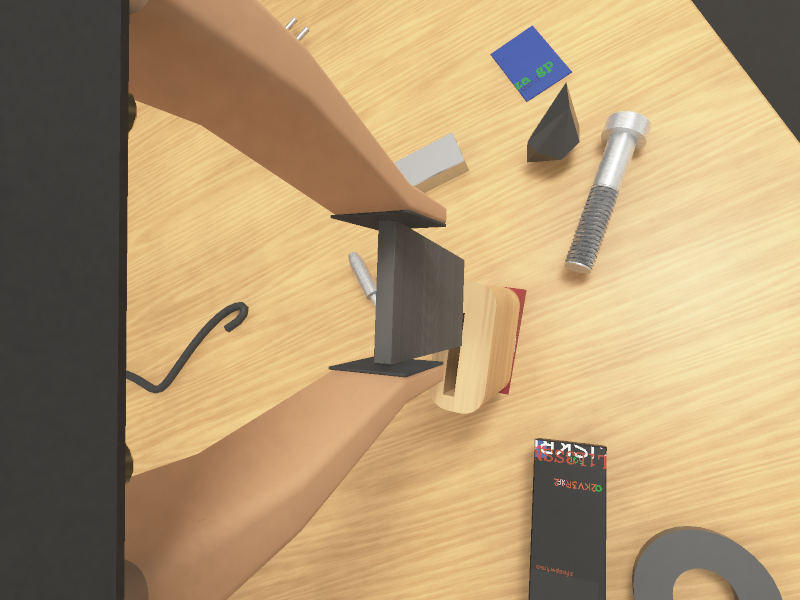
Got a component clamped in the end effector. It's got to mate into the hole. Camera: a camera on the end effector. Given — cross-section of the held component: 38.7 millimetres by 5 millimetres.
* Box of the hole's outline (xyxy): [442, 311, 464, 396]
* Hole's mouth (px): [453, 354]
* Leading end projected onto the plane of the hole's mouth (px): [461, 302]
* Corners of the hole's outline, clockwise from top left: [453, 311], [464, 313], [454, 396], [442, 394]

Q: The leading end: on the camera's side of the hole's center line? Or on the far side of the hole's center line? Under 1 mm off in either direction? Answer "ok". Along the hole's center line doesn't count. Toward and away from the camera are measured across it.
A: Camera's side

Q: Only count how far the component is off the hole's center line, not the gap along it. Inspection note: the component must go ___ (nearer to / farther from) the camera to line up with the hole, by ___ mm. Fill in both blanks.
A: Farther from, 7.3 mm
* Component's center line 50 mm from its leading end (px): [427, 298]
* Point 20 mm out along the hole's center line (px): [440, 358]

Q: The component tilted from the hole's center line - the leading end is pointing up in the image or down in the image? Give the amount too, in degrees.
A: Down, 1°

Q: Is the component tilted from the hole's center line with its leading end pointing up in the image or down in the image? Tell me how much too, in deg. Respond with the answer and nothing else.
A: Down, 1°
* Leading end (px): [457, 302]

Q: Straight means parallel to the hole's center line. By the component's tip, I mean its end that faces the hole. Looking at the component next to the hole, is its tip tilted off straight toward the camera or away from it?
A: Its tip is tilted off away from the camera.

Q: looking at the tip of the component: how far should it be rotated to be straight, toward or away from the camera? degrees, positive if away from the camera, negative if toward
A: -4°

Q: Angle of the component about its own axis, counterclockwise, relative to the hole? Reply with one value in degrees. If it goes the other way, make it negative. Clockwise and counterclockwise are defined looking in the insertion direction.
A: +6

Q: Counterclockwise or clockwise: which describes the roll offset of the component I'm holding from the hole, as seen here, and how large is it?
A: Counterclockwise, 6°.

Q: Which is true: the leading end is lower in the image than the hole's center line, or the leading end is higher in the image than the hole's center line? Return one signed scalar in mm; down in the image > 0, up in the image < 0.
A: -23.0

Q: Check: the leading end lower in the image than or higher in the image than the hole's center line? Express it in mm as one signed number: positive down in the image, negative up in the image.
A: -23.0
